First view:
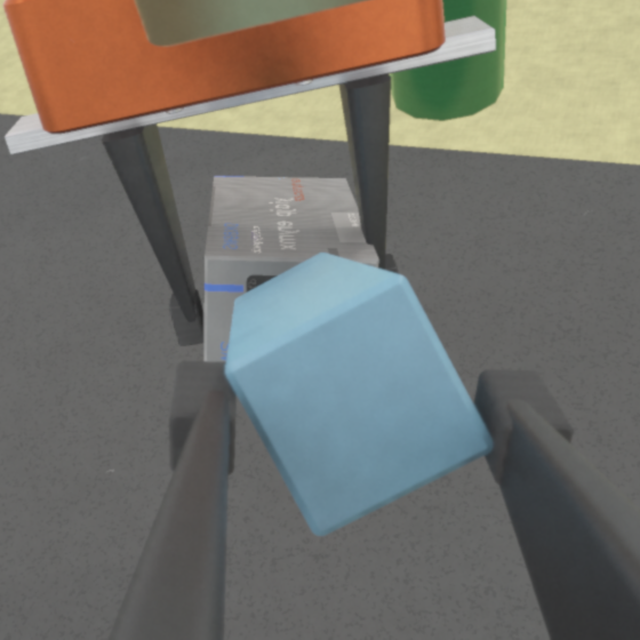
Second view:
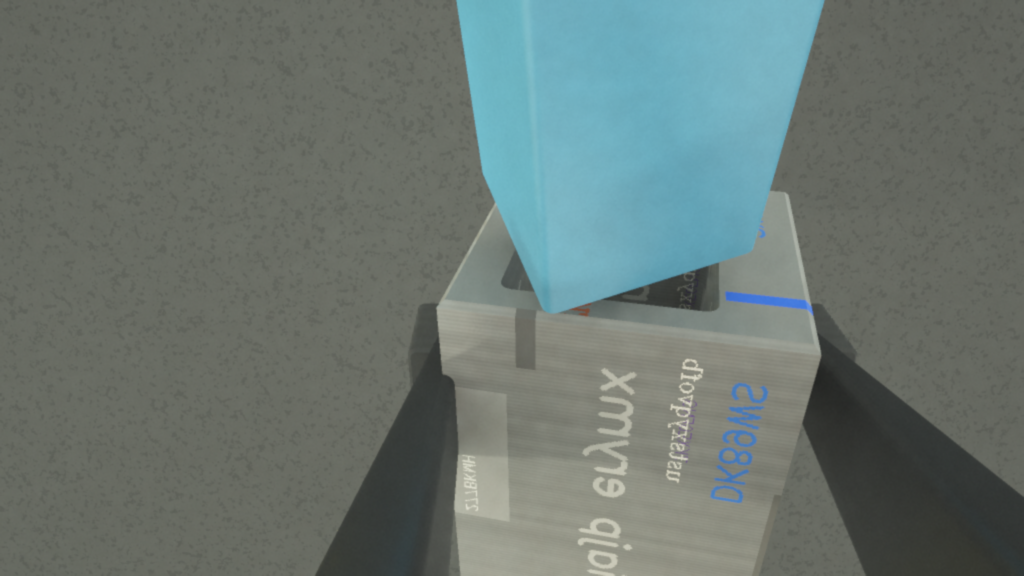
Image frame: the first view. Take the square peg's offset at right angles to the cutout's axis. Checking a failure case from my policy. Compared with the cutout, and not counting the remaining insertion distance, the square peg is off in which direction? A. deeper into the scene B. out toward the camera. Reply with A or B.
B
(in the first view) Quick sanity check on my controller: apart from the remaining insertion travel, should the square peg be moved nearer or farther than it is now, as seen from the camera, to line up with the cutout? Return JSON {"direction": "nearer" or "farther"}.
{"direction": "farther"}
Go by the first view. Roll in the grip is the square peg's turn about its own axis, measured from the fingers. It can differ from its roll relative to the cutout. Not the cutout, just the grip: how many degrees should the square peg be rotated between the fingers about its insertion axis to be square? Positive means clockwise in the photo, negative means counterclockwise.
30°
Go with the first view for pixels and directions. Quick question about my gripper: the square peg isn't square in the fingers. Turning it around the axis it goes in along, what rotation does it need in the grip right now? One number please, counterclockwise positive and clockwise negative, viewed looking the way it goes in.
-30°
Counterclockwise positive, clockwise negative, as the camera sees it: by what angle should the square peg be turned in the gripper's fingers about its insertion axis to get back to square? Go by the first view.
-30°
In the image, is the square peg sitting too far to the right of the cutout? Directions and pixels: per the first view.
Yes
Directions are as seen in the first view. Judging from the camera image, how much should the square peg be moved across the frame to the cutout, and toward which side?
2 mm toward the left
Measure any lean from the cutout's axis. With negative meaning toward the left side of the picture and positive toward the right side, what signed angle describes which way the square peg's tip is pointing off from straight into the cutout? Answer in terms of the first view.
-3°
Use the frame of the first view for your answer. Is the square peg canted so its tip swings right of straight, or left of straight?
Left
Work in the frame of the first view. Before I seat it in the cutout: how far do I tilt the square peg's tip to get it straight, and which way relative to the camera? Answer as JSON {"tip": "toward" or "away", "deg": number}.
{"tip": "toward", "deg": 19}
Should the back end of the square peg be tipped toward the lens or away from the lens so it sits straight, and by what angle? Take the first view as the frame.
Away from the lens, 19°
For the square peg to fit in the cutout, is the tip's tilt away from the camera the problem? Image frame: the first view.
Yes
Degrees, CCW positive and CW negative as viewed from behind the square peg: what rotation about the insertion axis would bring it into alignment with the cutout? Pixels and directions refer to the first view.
-30°
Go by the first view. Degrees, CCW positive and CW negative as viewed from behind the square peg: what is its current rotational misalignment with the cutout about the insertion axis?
30°
